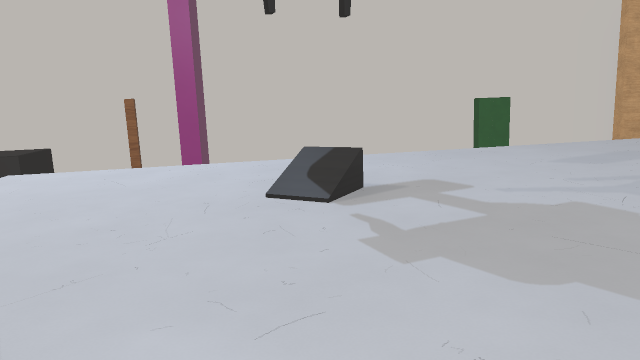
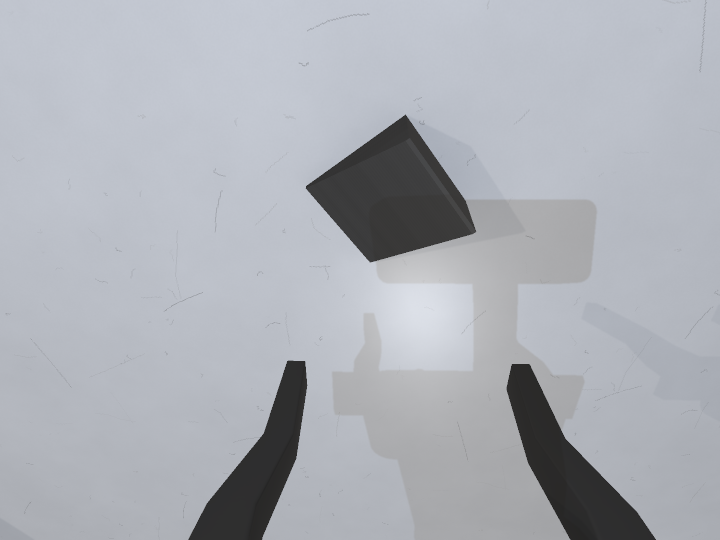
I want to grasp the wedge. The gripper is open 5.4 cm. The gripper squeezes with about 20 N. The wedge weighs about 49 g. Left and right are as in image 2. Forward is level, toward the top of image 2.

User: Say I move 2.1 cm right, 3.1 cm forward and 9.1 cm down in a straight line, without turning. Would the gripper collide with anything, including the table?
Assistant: No.
